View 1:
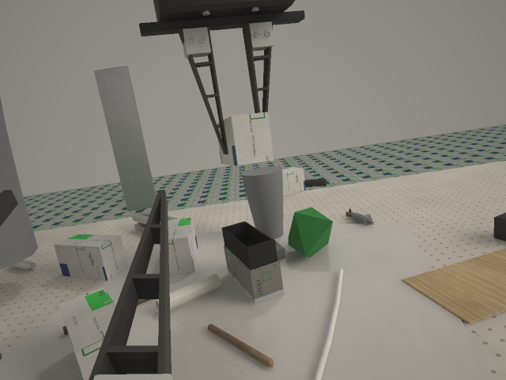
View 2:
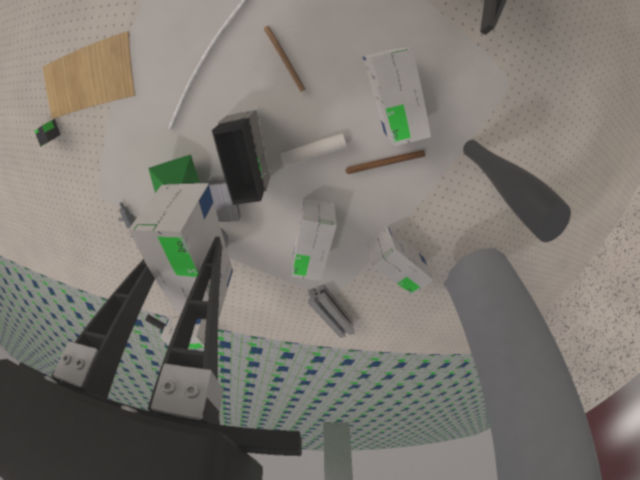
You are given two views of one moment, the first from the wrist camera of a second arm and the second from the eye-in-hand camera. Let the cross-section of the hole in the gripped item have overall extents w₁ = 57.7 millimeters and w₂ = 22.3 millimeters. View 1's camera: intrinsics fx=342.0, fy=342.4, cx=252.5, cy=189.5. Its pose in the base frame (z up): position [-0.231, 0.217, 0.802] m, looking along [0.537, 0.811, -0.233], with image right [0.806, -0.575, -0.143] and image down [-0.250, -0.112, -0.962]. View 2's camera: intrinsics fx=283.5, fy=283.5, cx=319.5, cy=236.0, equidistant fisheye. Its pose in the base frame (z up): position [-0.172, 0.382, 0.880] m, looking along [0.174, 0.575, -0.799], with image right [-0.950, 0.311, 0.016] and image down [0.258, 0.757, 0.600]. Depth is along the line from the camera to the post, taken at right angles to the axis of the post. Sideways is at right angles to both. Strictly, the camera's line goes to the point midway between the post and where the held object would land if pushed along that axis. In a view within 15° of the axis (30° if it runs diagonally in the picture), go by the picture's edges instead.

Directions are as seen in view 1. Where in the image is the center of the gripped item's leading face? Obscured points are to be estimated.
(245, 162)
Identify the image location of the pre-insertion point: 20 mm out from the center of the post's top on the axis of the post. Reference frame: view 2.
(229, 179)
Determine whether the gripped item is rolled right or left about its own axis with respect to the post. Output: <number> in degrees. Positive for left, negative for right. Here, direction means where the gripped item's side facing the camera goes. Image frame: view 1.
7
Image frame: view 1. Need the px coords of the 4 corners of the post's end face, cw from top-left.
(221, 227), (245, 221), (275, 240), (247, 249)
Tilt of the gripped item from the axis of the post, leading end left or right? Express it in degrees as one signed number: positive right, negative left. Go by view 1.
-1
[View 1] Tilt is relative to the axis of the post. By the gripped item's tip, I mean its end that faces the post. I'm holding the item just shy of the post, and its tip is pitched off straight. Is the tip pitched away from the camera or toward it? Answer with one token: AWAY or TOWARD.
TOWARD
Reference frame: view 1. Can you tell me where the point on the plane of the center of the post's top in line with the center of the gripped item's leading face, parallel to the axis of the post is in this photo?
(254, 224)
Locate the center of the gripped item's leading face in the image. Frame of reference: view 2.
(199, 231)
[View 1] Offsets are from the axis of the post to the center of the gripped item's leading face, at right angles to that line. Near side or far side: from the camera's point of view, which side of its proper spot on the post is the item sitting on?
Far side
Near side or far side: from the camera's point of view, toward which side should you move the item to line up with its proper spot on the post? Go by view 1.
Near side
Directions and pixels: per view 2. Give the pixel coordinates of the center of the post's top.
(236, 167)
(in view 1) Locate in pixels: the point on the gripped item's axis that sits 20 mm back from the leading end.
(241, 137)
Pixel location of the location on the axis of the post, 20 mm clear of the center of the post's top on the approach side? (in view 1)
(242, 209)
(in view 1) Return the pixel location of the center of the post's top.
(246, 233)
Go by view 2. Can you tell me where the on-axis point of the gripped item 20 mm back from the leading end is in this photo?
(187, 257)
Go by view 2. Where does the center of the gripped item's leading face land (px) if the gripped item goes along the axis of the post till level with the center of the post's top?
(224, 187)
